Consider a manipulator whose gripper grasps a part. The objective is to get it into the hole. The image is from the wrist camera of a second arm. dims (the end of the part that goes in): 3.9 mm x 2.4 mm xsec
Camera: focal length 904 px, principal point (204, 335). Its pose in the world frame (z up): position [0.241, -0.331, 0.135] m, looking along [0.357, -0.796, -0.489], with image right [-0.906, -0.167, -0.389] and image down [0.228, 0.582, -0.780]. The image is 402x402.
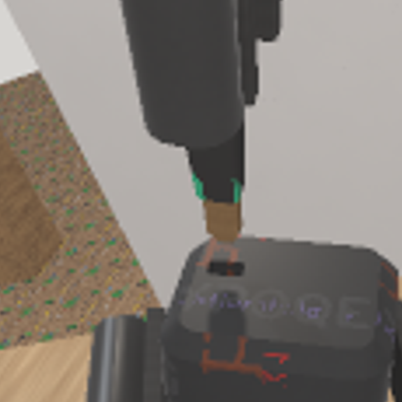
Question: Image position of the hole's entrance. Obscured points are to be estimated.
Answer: (225, 268)

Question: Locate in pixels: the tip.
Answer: (225, 238)

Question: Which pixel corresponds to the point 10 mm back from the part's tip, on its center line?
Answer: (219, 180)

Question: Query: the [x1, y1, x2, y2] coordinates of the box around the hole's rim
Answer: [204, 259, 246, 277]

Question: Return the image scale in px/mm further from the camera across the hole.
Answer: 5.1

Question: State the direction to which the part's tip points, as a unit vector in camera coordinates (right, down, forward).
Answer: [0.09, 0.54, 0.84]

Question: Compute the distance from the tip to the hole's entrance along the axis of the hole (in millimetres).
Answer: 3.0 mm

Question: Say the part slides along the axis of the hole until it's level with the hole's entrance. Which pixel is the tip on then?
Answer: (226, 259)

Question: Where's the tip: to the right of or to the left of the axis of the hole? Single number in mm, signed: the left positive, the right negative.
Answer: -0.1

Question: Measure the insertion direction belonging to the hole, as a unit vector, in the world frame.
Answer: [0.38, -0.09, -0.92]

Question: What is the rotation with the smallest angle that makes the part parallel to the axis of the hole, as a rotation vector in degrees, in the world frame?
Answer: [16, -1, 6]

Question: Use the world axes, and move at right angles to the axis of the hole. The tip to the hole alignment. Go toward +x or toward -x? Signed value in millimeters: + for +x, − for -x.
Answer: -0.1

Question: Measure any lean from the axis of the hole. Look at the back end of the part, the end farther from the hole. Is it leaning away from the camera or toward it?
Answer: Toward it

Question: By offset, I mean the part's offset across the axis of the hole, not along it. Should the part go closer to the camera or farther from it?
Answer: Closer

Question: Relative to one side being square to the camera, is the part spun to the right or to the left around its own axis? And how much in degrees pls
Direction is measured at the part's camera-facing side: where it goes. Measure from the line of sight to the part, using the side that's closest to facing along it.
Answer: Can't tell exactly from this view: probably between 32° left and 10° right. A closer look or another angle would help.

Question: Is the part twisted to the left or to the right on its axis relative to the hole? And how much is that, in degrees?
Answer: Can't tell exactly from this view: probably between 18° left and 24° right. I'd look again from closer, or from another side.

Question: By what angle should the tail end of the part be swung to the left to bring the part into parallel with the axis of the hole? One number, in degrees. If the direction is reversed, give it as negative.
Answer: -3

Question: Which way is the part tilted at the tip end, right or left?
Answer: Right
